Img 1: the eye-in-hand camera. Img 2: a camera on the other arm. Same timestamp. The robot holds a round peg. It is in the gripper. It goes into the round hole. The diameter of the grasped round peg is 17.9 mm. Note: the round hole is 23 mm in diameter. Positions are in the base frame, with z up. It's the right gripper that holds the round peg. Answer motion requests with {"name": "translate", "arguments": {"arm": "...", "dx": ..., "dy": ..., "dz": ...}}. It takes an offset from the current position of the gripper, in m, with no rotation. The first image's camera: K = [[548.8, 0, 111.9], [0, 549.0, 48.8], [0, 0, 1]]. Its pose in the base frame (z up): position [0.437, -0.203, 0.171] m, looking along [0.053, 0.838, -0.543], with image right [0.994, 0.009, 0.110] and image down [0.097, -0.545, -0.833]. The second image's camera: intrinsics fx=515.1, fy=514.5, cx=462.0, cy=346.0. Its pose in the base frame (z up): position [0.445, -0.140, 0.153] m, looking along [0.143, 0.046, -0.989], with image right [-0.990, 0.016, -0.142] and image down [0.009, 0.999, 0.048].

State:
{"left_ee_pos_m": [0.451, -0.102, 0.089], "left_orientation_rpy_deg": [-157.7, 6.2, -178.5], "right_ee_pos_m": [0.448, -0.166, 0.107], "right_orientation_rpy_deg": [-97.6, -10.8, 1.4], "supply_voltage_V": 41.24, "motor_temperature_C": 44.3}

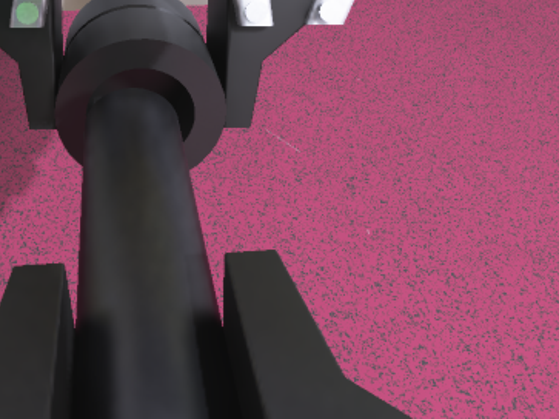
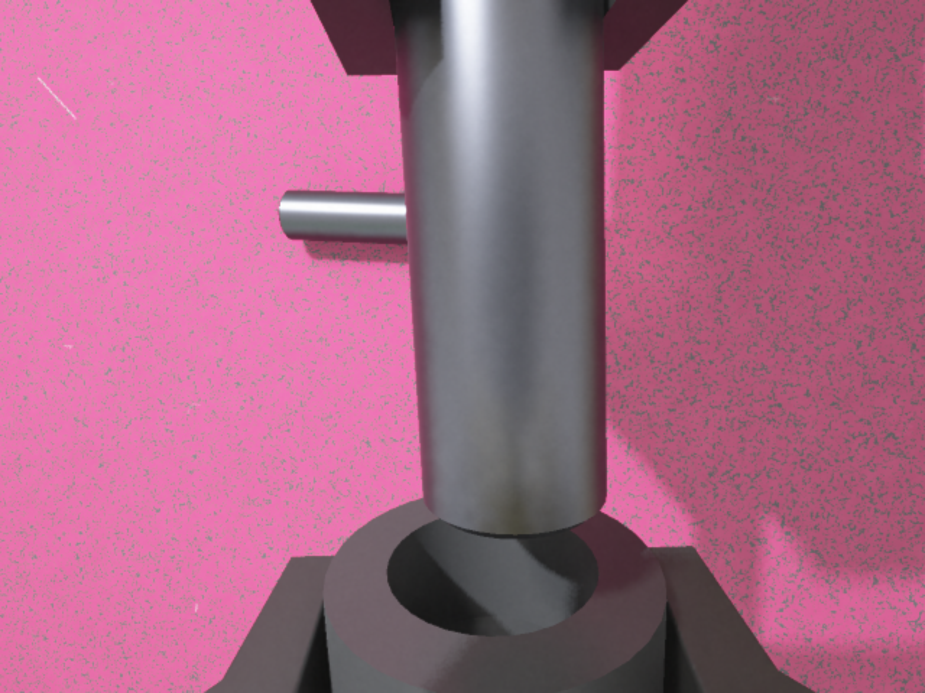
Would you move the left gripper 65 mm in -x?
{"name": "translate", "arguments": {"arm": "left", "dx": -0.065, "dy": 0.000, "dz": 0.000}}
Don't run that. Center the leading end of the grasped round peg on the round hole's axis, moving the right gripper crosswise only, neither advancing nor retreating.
{"name": "translate", "arguments": {"arm": "right", "dx": 0.003, "dy": -0.001, "dz": -0.004}}
